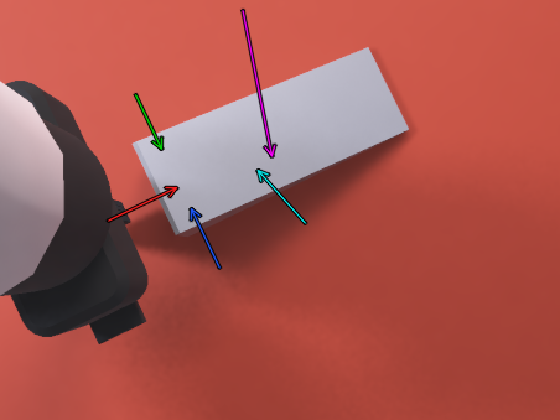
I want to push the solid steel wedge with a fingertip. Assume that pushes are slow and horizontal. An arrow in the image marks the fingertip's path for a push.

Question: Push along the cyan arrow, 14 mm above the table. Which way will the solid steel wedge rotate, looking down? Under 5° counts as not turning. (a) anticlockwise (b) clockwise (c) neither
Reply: c
